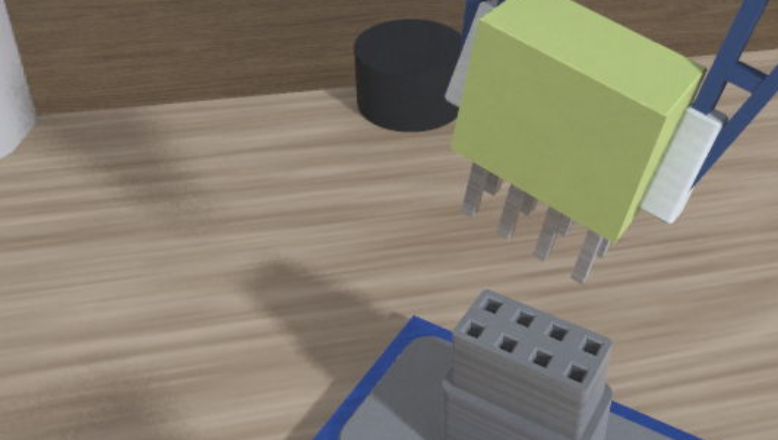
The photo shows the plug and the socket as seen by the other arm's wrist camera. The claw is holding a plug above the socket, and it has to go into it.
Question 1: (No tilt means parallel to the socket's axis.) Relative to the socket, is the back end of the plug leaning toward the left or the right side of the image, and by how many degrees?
Toward the right side, 9 degrees
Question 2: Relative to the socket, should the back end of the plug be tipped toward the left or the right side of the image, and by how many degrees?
Toward the left side, 9 degrees
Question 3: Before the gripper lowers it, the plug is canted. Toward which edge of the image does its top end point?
Right
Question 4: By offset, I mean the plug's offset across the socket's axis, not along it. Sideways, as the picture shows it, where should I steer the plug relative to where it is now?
Further right
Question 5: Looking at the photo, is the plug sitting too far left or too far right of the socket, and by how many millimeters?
Too far left, 1.6 mm
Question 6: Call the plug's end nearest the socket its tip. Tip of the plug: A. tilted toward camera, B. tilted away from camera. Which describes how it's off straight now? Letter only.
B
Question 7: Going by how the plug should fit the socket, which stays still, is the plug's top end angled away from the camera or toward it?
The top end is angled 3 degrees toward the camera.
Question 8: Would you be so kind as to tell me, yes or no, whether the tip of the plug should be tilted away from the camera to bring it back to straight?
No
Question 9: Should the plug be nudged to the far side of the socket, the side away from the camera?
Yes
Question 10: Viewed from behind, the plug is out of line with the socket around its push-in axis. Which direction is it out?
Clockwise
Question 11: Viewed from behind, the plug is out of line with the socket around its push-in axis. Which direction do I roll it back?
Counterclockwise
